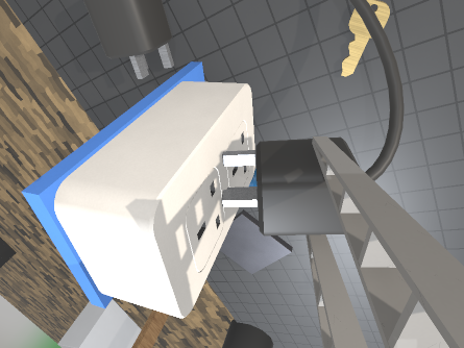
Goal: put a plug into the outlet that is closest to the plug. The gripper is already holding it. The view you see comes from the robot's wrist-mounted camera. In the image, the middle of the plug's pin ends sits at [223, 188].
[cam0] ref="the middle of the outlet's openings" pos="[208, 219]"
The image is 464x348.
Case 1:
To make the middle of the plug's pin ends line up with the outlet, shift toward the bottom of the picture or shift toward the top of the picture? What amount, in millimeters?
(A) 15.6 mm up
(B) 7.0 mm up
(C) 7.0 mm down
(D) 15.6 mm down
D

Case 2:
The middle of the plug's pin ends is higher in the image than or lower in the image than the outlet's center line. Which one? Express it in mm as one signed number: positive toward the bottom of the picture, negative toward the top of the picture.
-15.6

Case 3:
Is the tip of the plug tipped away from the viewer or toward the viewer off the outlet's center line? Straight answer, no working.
Toward

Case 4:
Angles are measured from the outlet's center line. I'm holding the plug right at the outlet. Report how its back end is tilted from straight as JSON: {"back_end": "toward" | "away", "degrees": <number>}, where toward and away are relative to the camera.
{"back_end": "away", "degrees": 12}

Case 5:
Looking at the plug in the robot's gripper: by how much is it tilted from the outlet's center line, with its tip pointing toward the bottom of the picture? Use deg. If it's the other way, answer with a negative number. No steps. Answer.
11

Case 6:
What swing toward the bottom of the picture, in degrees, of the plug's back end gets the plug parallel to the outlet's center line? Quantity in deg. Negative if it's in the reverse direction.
11
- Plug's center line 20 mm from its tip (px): [265, 187]
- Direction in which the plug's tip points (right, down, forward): [-0.99, 0.04, 0.10]
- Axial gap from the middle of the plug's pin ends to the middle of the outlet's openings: 4.5 mm
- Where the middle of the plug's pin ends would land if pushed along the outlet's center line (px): [215, 187]
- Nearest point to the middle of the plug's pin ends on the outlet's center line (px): [216, 221]
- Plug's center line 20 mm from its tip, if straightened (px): [264, 195]
